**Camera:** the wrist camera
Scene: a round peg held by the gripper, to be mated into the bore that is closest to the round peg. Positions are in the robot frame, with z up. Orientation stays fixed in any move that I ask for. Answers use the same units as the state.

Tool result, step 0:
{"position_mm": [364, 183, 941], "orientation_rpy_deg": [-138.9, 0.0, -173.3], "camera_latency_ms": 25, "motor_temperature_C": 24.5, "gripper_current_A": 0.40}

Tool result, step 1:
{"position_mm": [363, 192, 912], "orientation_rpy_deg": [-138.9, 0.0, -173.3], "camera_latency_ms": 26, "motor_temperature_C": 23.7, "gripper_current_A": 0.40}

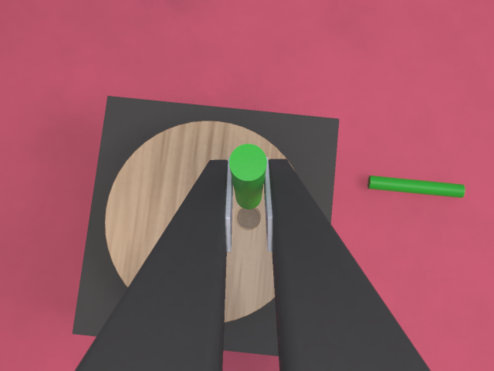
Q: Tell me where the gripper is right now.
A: [363, 192, 912]
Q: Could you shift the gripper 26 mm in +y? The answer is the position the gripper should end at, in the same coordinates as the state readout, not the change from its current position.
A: [363, 218, 912]
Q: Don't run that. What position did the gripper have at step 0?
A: [364, 183, 941]
